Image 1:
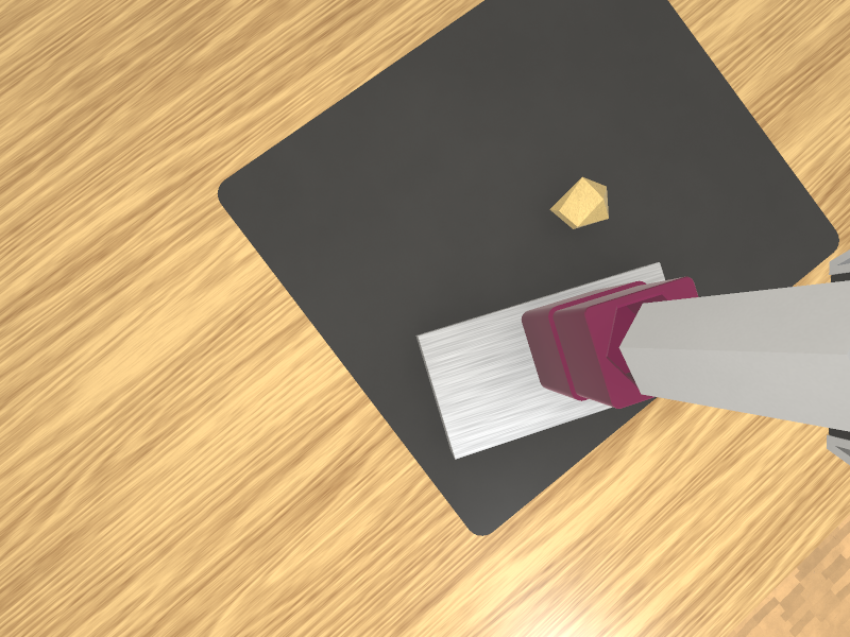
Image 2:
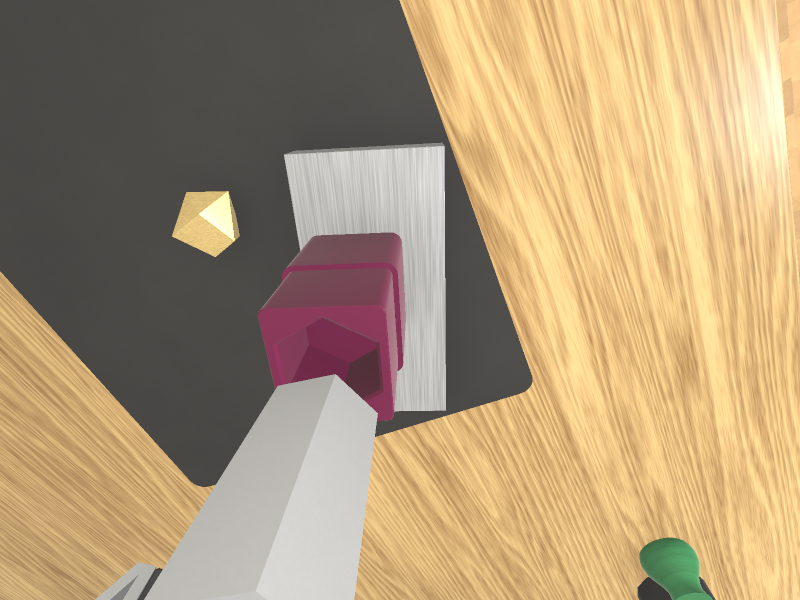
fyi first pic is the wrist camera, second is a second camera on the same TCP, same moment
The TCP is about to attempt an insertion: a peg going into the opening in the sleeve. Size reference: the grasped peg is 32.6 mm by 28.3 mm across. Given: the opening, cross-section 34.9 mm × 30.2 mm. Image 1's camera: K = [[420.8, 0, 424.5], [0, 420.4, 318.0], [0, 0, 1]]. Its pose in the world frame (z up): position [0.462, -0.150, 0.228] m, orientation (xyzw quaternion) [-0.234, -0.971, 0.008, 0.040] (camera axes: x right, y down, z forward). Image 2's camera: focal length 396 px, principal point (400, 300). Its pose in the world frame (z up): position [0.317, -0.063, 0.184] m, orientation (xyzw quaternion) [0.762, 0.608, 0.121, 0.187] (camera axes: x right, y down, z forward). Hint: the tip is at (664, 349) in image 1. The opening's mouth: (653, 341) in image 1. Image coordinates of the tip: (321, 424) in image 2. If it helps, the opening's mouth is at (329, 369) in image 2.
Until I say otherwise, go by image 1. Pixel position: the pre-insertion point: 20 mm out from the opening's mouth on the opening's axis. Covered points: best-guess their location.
(694, 343)
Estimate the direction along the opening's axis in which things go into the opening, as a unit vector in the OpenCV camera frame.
[-0.07, 0.03, 1.00]
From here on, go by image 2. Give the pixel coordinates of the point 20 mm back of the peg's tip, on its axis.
(303, 475)
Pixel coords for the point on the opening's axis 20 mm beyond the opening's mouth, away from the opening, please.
(314, 413)
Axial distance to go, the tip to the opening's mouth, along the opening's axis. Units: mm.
16.0 mm
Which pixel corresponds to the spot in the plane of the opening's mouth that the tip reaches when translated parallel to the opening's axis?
(332, 388)
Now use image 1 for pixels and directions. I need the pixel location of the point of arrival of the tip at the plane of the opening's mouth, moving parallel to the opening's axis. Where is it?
(635, 347)
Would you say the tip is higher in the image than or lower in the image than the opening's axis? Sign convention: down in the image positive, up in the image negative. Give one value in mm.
2.4
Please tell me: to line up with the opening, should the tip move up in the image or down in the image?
Up
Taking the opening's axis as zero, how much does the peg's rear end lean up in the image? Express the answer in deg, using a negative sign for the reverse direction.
1
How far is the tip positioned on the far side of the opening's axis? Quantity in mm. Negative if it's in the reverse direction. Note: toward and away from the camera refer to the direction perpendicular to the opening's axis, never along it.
-6.9
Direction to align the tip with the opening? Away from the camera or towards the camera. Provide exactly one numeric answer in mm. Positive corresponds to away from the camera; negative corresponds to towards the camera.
6.9
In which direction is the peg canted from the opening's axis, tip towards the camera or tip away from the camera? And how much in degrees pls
9 degrees towards
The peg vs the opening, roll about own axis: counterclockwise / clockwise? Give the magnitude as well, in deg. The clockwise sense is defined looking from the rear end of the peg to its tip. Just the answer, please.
20 degrees clockwise
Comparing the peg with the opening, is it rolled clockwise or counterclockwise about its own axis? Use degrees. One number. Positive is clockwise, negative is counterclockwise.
20
